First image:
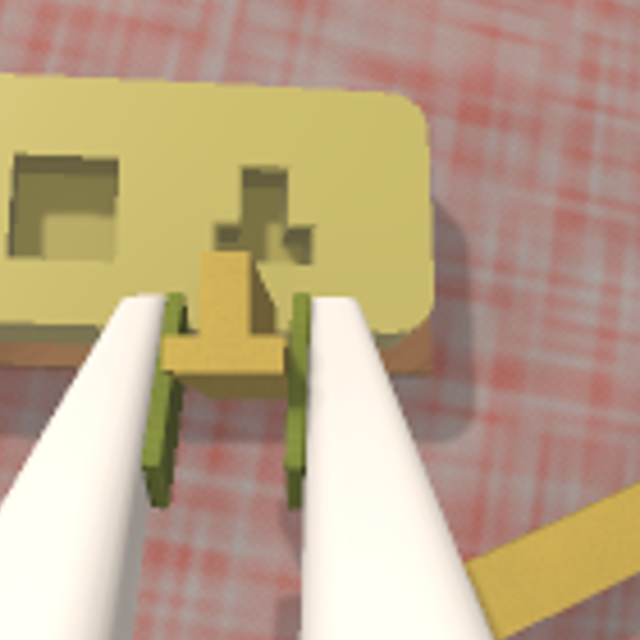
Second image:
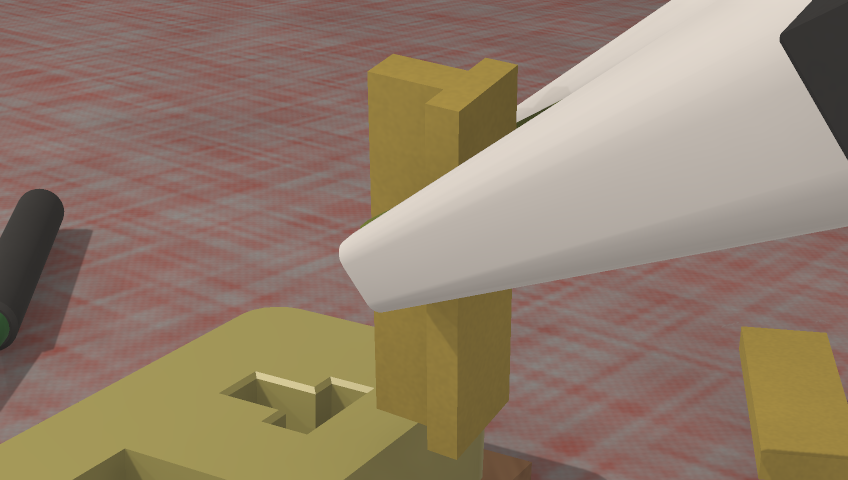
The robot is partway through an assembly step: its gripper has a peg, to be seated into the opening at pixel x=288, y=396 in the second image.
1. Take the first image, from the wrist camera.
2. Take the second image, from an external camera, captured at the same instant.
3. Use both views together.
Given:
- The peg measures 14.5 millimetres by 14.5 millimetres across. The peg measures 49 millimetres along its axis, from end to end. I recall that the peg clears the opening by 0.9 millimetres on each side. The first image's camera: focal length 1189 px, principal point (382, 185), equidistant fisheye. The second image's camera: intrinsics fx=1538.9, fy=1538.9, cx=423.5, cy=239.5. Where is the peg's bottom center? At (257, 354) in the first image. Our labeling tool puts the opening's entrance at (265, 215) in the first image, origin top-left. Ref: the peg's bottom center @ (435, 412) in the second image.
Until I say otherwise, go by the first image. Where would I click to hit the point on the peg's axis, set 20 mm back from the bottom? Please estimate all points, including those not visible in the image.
(245, 339)
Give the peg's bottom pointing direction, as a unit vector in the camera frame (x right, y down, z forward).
[-0.02, 0.24, 0.97]
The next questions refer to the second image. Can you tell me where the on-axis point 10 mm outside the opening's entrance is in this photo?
(288, 330)
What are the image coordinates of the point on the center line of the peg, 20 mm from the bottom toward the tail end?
(434, 284)
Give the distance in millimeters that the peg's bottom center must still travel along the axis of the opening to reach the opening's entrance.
4.4 mm
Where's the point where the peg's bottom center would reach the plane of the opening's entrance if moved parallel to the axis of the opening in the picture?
(434, 442)
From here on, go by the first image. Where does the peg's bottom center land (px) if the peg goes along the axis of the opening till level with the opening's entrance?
(254, 358)
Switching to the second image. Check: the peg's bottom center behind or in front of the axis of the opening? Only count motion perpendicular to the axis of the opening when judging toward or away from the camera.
In front
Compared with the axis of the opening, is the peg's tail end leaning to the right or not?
No
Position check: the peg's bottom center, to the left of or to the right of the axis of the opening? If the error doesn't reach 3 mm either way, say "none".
Right
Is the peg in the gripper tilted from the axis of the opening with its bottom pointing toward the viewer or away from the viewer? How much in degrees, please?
Away, 11 degrees
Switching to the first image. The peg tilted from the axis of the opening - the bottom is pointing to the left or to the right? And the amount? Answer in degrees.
Right, 11 degrees
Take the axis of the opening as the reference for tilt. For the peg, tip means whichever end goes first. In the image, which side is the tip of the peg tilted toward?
Right
